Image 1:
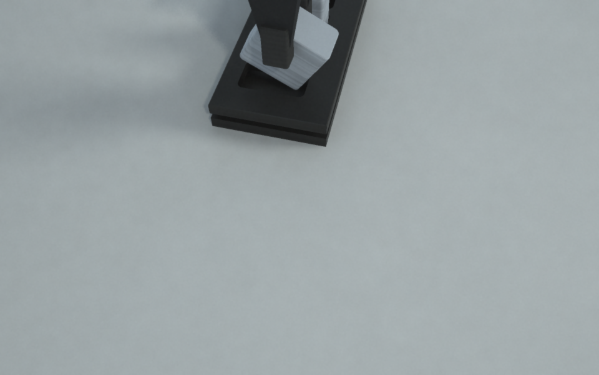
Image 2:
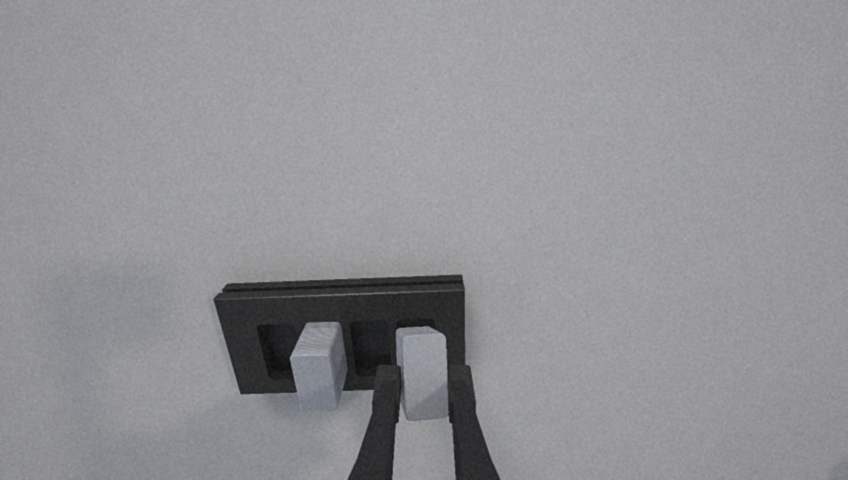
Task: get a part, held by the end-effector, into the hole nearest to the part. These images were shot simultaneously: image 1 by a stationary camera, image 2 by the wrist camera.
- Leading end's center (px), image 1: [274, 60]
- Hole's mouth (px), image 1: [274, 78]
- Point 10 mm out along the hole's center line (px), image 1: [273, 60]
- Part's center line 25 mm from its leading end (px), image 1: [300, 29]
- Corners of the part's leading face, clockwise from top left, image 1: [251, 29], [308, 64], [297, 91], [238, 57]
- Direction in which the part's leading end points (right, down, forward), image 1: [-0.41, 0.25, 0.88]
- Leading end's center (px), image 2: [415, 362]
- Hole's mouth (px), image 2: [416, 347]
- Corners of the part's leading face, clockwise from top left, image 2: [395, 328], [431, 326], [434, 396], [398, 399]
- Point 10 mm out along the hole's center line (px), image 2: [416, 363]
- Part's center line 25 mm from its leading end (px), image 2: [425, 375]
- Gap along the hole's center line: 9.3 mm
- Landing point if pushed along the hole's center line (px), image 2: [415, 347]
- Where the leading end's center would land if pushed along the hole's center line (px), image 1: [275, 77]
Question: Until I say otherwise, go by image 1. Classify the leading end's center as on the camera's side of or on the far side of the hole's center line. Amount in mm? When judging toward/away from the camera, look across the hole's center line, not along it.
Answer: Far side, 0.5 mm
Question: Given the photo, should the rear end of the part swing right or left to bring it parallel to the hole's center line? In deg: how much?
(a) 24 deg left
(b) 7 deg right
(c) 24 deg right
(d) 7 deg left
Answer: a
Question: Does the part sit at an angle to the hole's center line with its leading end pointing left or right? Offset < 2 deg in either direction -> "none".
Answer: Left
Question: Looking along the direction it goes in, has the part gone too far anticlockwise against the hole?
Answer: No
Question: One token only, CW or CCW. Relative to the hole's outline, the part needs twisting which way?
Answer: CCW
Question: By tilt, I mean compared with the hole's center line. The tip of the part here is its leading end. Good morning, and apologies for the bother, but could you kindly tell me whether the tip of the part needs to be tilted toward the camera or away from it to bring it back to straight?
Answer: Toward
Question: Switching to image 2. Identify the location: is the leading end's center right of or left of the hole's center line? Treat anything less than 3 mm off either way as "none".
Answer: none
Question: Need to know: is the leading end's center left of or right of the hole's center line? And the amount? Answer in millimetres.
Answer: Left, 0.6 mm
